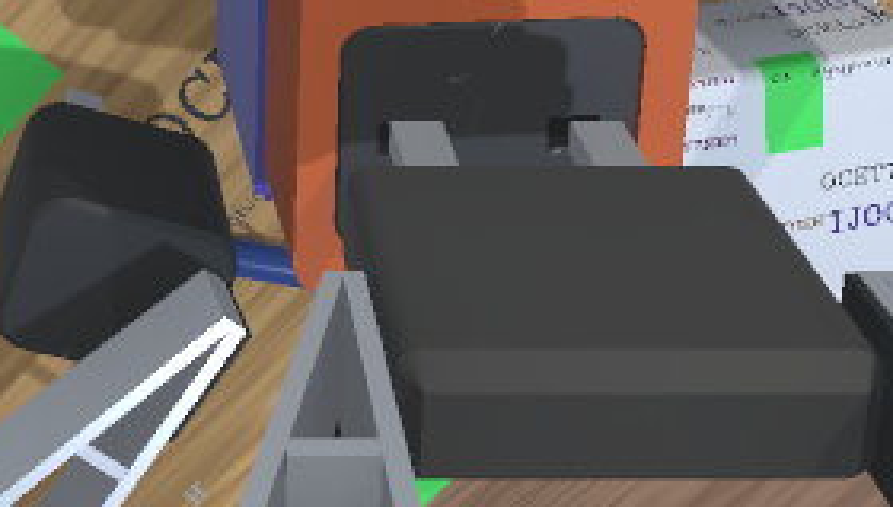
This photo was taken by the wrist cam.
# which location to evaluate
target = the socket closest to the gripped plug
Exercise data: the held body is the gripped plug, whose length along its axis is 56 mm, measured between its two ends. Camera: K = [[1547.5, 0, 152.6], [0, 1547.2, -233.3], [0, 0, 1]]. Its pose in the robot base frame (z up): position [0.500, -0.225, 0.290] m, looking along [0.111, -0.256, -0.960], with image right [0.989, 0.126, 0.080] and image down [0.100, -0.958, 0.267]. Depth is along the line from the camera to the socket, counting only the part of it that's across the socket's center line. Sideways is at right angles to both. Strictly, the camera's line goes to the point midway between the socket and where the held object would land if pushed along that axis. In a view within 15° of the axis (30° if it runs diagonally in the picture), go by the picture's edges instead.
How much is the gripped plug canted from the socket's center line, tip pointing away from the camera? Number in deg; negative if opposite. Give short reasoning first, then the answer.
If it were straight, the gripped plug would be seen about 33° from end-on
It's seen about 30° from end-on
Its rear end leans 33 - 30 = 3° toward the camera, so its tip points away from the camera
So: 3
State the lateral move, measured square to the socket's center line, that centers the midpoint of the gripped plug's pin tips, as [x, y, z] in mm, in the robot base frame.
[0.7, -3.7, 0.0]
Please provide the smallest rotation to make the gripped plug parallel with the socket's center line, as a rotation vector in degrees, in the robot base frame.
[1, 5, 0]
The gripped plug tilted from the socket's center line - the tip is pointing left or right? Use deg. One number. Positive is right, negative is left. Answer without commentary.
3
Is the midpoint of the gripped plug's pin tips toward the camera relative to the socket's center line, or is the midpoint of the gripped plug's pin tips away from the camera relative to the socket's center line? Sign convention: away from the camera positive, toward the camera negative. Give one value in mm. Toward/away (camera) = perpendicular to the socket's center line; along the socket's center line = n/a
-3.4
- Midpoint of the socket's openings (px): (488, 134)
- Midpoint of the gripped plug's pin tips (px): (504, 133)
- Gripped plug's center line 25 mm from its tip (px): (555, 244)
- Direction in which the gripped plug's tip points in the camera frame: [0.00, -0.25, 0.97]
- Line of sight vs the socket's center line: 33 degrees
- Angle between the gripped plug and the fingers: 0 degrees
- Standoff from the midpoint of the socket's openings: 6.6 mm
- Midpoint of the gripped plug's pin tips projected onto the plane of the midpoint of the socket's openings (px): (488, 108)
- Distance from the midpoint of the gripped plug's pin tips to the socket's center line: 3.8 mm
